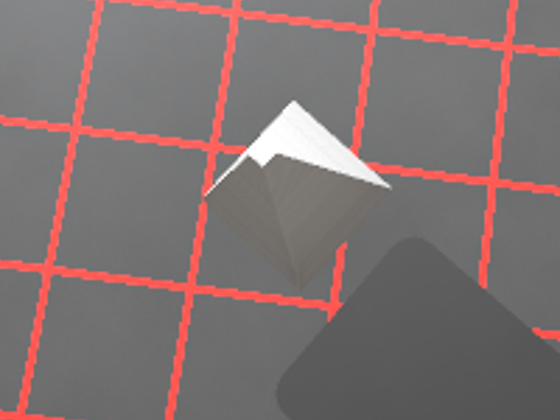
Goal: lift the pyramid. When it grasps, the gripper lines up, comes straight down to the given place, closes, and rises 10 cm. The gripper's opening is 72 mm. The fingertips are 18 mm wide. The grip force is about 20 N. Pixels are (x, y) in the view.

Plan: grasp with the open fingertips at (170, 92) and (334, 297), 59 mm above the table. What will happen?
It's held firmly, and lifts cleanly.
